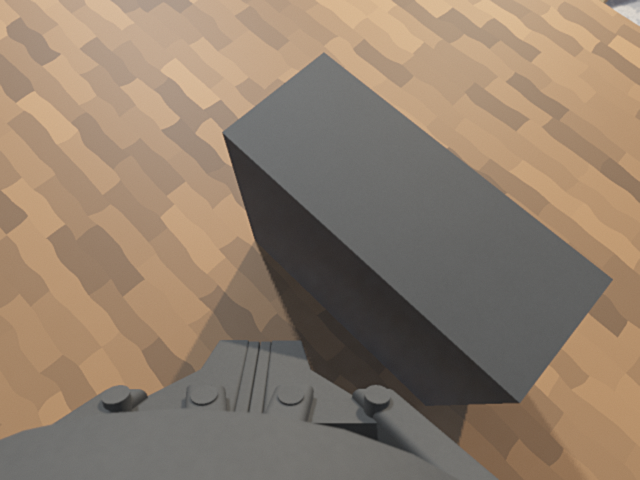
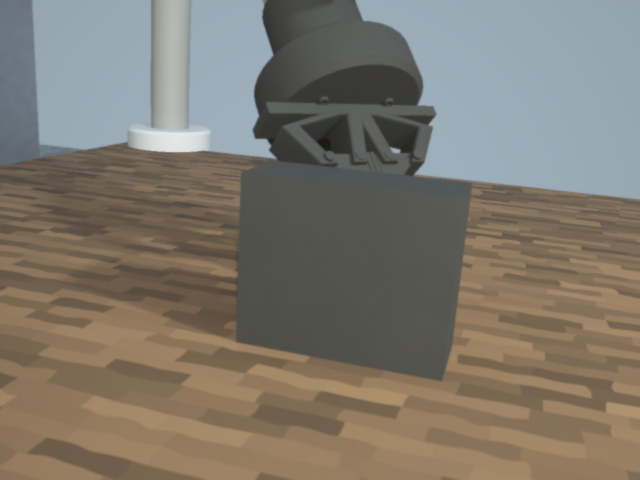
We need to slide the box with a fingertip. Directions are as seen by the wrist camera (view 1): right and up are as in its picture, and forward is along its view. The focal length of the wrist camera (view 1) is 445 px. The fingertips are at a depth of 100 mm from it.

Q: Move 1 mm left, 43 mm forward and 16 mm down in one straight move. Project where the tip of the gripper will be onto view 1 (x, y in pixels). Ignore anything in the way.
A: [274, 381]

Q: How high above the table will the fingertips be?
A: 0 mm

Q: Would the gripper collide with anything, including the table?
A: Yes.

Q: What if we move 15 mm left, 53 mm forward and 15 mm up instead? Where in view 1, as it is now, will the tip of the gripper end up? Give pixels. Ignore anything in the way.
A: [236, 280]

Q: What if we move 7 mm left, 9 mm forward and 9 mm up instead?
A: [237, 319]

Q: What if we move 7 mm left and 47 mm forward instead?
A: [260, 327]

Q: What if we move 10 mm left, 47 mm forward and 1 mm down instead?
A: [249, 329]
